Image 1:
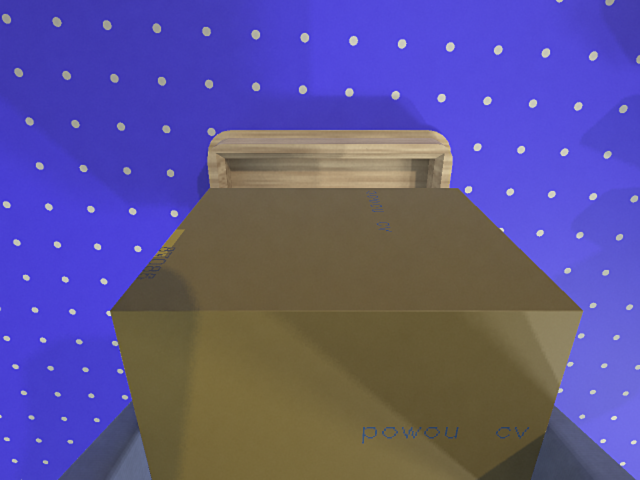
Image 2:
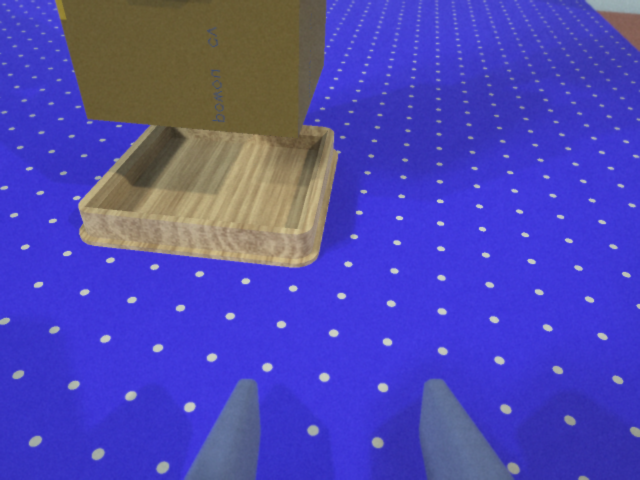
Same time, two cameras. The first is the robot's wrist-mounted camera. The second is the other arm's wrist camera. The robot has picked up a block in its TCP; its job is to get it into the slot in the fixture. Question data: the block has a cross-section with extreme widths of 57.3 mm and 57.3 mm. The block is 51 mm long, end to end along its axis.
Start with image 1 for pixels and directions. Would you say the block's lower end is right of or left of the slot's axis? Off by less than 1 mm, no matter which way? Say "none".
none

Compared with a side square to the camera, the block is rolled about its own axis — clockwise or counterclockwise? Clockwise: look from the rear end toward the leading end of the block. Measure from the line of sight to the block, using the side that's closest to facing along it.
clockwise

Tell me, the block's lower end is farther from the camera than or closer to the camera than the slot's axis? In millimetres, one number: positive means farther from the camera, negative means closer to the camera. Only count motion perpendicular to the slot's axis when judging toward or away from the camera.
-1.9

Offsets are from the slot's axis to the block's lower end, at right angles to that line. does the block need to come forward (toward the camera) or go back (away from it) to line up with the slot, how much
back, 1.9 mm

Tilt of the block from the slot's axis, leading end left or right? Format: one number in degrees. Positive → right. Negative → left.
0.0

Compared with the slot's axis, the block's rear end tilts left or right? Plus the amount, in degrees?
0.0°
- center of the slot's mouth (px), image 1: (329,256)
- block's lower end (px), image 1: (332,294)
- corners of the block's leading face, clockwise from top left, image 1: (209,187), (457,187), (430,379), (231,379)
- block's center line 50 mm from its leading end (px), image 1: (341,467)
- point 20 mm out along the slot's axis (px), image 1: (330,287)
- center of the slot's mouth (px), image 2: (222,163)
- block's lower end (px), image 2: (221,88)
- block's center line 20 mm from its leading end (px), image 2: (215,20)
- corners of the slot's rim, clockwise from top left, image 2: (168,118), (322,131), (296,224), (94,203)
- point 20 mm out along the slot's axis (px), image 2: (217,107)
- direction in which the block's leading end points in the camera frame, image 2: [-0.04, 0.79, 0.62]
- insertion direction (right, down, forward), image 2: [-0.04, 0.79, 0.62]
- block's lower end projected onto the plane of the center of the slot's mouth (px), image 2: (228,164)
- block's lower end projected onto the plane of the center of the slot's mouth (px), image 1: (329,250)

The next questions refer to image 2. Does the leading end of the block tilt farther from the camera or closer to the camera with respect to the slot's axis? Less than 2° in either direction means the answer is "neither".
neither
